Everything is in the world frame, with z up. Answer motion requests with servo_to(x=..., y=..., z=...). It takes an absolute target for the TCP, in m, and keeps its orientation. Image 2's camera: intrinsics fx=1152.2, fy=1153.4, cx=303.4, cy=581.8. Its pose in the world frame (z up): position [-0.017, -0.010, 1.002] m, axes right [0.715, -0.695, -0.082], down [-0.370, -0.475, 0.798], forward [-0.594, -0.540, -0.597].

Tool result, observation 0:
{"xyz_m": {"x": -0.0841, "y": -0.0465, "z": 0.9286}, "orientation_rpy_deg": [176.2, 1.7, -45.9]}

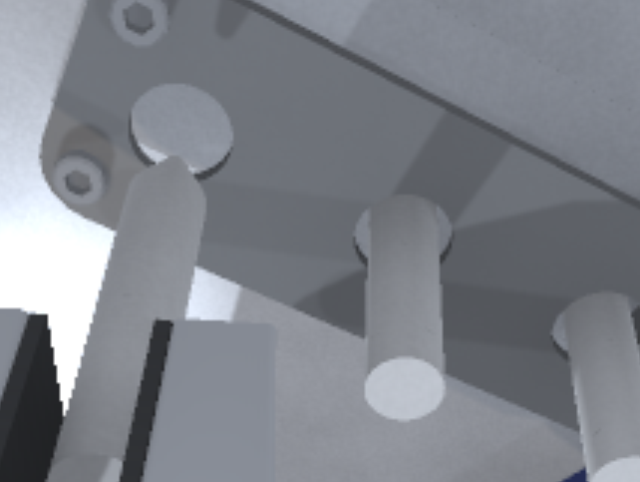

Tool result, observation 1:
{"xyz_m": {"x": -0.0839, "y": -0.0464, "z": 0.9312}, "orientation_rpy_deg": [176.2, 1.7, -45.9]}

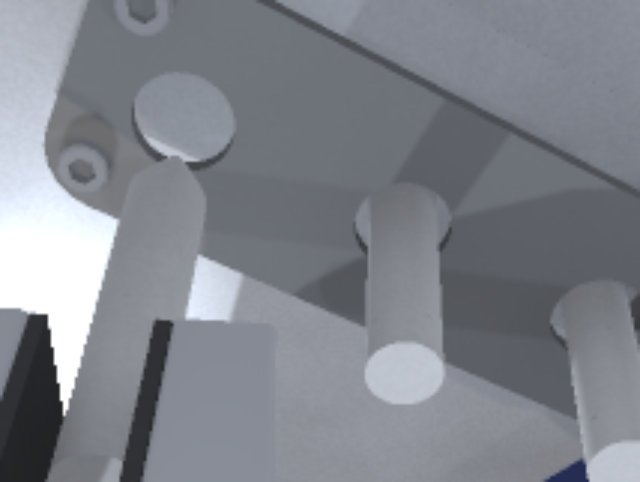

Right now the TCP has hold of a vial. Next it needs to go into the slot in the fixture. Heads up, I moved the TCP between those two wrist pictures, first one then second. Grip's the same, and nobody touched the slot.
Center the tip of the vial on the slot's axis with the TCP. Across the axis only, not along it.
servo_to(x=-0.0840, y=-0.0462, z=0.9312)
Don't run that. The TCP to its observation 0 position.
servo_to(x=-0.0841, y=-0.0465, z=0.9286)
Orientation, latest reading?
[176.2, 1.7, -45.9]
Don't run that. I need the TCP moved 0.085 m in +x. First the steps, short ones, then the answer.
Now at {"x": -0.0839, "y": -0.0464, "z": 0.9312}
Move by {"x": 0.0850, "y": 0.0000, "z": 0.0000}
x: -0.0839 + 0.0850 = 0.0011
y: -0.0464 + 0.0000 = -0.0464
z: 0.9312 + 0.0000 = 0.9312
Answer: servo_to(x=0.0011, y=-0.0464, z=0.9312)
